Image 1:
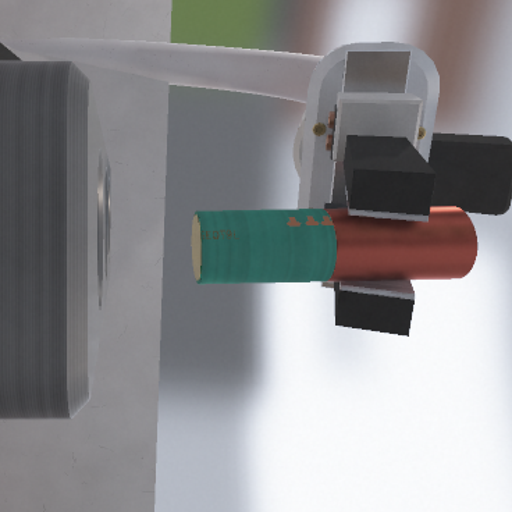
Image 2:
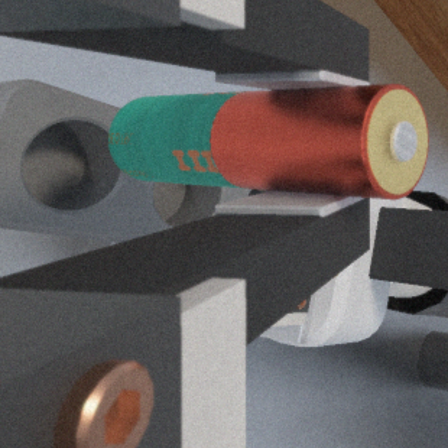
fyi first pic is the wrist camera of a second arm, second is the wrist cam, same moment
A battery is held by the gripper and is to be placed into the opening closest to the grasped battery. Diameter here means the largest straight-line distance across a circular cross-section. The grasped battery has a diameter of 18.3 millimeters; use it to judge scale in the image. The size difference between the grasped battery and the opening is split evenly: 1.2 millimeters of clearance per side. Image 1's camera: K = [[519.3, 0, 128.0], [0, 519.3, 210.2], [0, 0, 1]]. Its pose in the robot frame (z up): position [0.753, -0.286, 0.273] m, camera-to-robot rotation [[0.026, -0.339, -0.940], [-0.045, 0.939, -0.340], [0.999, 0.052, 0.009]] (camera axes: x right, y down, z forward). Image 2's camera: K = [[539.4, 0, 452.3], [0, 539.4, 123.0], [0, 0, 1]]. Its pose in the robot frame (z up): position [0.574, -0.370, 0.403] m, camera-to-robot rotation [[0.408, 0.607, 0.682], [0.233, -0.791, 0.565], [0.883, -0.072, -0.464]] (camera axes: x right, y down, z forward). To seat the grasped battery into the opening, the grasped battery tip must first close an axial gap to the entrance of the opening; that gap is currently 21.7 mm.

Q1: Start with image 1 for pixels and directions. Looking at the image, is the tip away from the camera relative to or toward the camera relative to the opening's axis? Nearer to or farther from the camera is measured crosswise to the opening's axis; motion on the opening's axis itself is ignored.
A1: toward
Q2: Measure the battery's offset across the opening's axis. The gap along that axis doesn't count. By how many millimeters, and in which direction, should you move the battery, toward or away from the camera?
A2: 1.8 mm away from the camera
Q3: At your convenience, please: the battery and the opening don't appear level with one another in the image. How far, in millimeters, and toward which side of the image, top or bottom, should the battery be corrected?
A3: Toward the top, 6.8 mm
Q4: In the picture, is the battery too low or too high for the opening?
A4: It's too low in the picture.
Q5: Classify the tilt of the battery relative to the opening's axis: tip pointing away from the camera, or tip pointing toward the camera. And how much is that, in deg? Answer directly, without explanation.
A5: away, 0.3 deg
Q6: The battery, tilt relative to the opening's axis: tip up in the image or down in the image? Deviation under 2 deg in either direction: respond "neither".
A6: neither
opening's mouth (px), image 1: (109, 220)
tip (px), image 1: (196, 247)
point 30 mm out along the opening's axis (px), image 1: (227, 220)
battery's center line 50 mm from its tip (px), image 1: (394, 243)
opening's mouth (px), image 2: (77, 165)
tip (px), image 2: (151, 138)
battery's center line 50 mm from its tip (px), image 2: (327, 140)
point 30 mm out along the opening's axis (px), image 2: (157, 166)
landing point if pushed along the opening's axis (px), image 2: (95, 139)
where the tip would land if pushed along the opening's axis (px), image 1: (109, 247)
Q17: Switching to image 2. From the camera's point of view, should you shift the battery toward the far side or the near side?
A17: The near side
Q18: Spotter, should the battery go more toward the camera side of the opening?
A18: Yes
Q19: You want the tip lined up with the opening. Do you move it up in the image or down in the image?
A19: down
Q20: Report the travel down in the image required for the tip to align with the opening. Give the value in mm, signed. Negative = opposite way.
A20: 5.9
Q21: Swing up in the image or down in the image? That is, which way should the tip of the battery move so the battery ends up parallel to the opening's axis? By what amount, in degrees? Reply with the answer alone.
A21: down, 1.1 deg
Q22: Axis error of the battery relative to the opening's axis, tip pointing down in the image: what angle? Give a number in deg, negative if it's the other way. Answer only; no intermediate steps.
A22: -1.1
